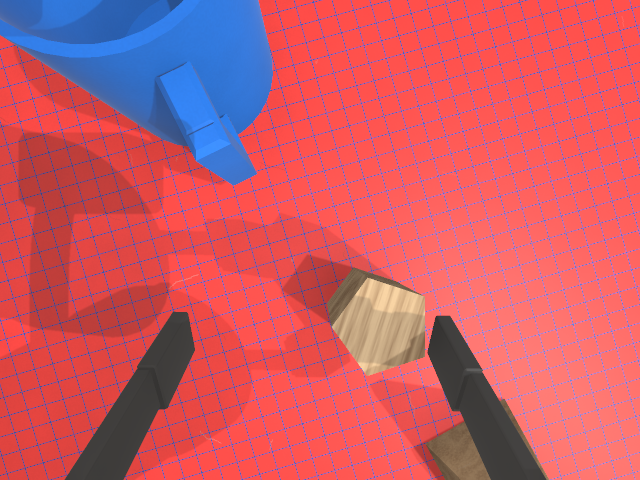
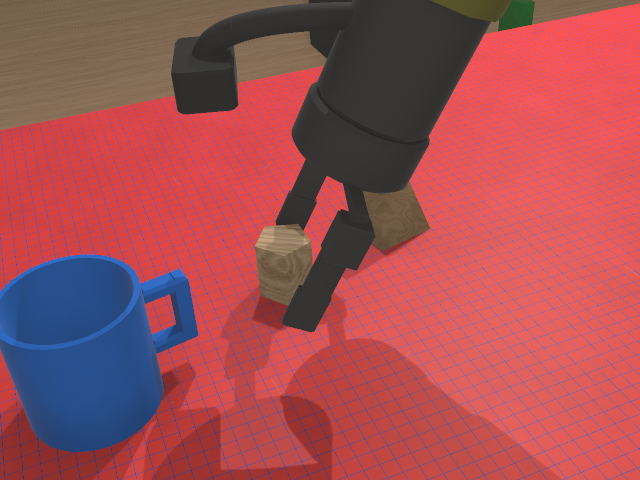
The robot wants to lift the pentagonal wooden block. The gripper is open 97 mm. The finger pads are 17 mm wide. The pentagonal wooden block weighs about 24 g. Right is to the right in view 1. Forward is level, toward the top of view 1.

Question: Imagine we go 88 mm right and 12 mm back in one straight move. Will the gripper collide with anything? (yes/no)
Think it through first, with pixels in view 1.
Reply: Path of the gripper's tip: [312, 333] to [526, 361]
Height above the table: 35 mm to 35 mm
After 59 mm, a finger hits the pentagonal wooden block at [338, 333].
Answer: yes
